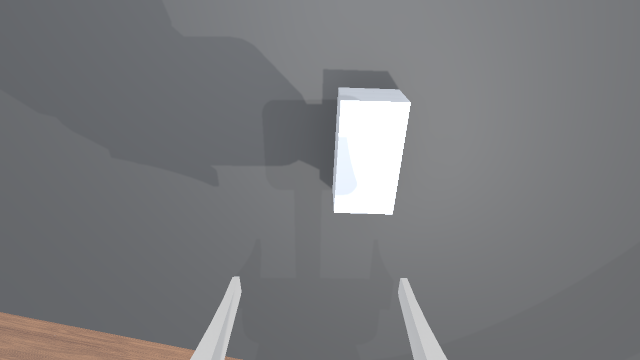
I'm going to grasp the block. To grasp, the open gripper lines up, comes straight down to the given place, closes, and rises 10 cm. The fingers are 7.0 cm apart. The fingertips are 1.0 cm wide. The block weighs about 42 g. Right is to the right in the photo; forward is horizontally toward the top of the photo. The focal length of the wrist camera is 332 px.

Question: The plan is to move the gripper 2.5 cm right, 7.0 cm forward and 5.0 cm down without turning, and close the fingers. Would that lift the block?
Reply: Yes.
